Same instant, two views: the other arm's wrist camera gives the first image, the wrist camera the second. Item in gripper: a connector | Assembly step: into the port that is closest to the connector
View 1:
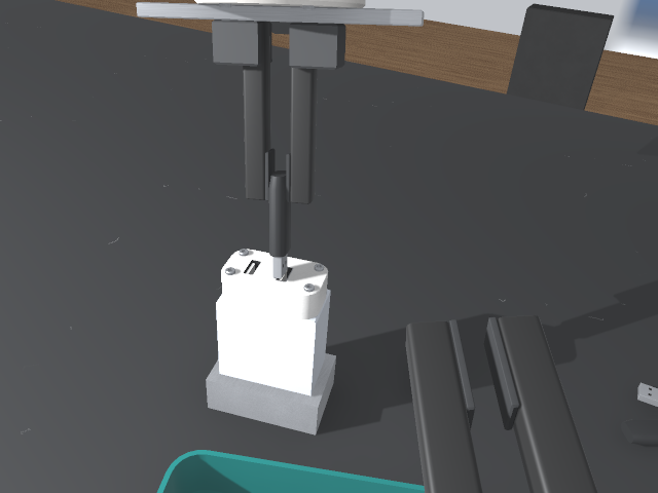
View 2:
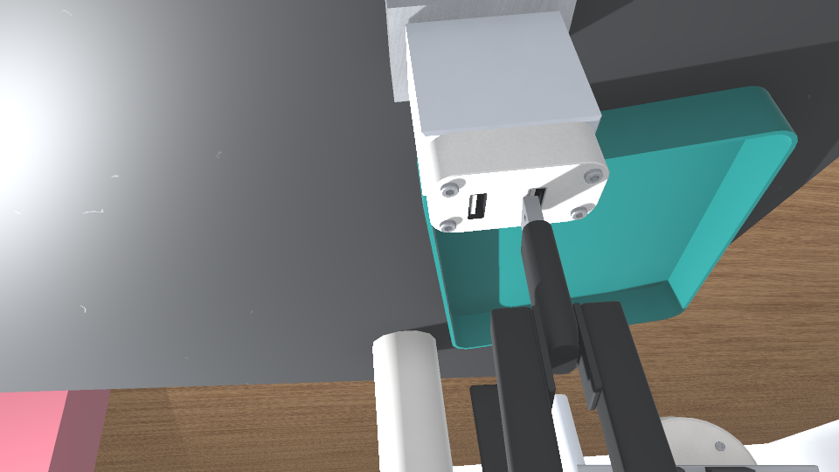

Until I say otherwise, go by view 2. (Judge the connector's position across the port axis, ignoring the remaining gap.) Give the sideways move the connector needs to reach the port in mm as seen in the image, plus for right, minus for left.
+2 mm
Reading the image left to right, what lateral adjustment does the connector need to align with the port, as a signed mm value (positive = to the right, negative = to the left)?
+2 mm
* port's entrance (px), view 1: [284, 273]
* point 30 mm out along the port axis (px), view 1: [286, 223]
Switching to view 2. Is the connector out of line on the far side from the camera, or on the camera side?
On the far side from the camera, 2 mm.
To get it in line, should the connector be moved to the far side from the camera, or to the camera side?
To the camera side, 2 mm.
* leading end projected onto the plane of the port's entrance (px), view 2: [528, 206]
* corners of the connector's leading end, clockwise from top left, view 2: [522, 196], [538, 195], [535, 223], [520, 224]
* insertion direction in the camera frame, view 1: [-0.07, 0.84, 0.54]
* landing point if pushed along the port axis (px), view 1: [280, 276]
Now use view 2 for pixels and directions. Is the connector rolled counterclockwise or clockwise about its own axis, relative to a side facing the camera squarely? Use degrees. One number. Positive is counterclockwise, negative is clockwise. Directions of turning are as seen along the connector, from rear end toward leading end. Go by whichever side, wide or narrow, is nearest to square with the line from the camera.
-13
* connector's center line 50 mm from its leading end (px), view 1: [280, 177]
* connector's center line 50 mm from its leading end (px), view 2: [561, 353]
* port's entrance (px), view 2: [534, 201]
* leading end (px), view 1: [280, 273]
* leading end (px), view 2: [529, 210]
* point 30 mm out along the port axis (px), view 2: [559, 289]
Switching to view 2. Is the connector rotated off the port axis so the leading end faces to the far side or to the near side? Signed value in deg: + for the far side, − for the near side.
12
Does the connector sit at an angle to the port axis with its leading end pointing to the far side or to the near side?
far side
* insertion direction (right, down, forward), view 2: [-0.11, -0.83, 0.54]
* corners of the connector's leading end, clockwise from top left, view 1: [279, 268], [287, 269], [281, 279], [272, 278]
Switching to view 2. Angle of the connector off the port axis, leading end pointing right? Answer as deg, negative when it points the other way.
1
